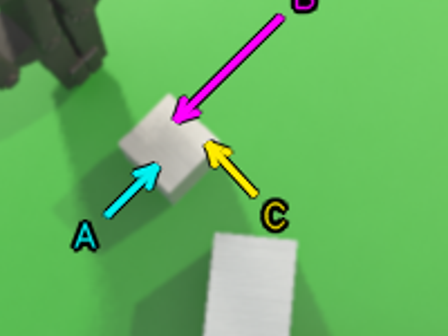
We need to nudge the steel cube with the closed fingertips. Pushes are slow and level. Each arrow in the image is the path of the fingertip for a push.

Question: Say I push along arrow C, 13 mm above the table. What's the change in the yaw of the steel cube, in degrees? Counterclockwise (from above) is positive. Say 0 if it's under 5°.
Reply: 21
